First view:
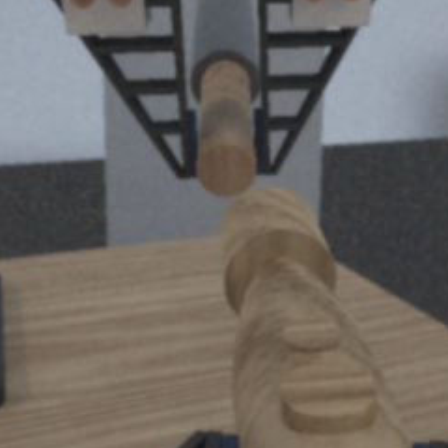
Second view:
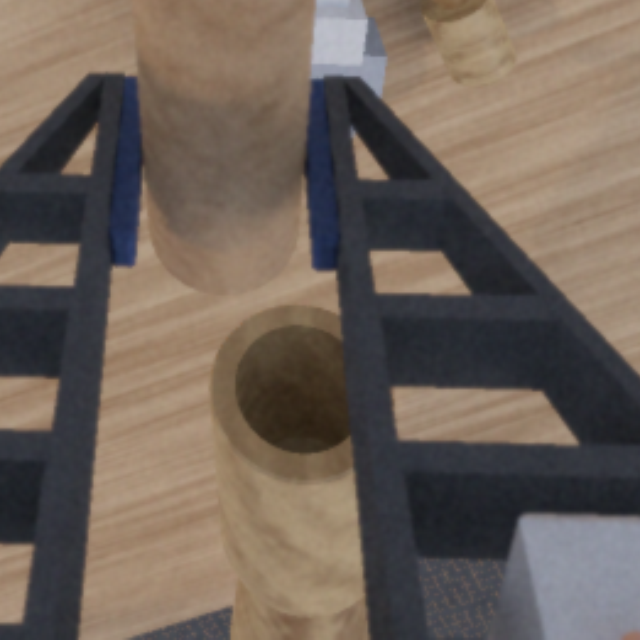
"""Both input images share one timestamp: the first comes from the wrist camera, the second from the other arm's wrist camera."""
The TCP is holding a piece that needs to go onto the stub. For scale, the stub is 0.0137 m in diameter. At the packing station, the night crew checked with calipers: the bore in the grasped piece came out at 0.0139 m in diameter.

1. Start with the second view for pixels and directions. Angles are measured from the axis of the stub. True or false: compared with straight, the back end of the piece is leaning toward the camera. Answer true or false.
true
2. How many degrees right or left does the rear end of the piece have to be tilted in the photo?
3° left.
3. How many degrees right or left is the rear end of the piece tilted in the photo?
3° right.
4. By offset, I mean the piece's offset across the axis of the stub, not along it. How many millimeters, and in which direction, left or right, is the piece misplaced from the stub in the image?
8 mm, right
